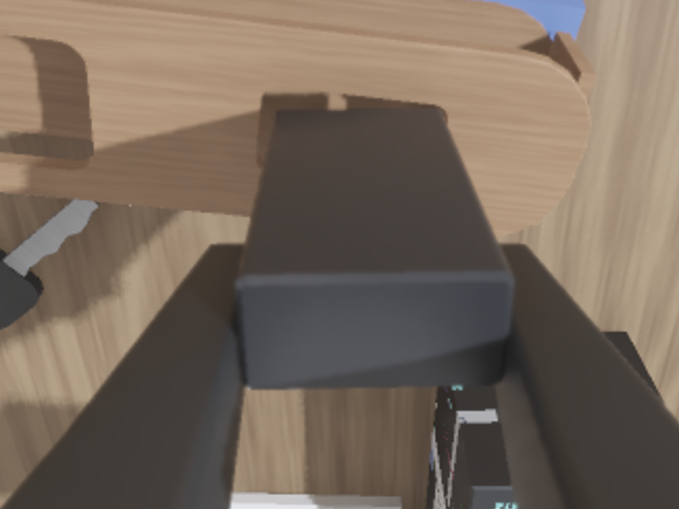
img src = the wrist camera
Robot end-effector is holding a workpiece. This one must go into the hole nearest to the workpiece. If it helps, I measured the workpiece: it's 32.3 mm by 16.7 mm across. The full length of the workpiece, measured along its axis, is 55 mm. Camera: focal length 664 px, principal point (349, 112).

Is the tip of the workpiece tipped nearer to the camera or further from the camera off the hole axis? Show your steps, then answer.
If it were straight, the workpiece would be seen about 35° from end-on
It's seen about 24° from end-on
Its tail end leans 35 - 24 = 11° nearer to the camera, so its tip points further from the camera
Answer: further

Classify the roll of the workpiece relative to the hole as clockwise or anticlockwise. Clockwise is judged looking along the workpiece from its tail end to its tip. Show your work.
Across its tip, its midline runs from (279, 148) to (436, 146)
Matched to the hole, that would run from (279, 138) to (435, 156)
So it's rolled about 8° anticlockwise
Answer: anticlockwise
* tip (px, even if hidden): (358, 147)
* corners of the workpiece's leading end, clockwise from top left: (277, 112), (438, 110), (434, 181), (280, 183)
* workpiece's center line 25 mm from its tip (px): (363, 211)
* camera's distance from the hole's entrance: 13.3 cm
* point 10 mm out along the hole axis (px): (350, 171)
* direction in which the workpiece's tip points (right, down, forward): [-0.03, -0.36, 0.93]
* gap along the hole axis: 3.3 mm
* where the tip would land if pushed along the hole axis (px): (357, 137)
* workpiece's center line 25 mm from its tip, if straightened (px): (359, 236)
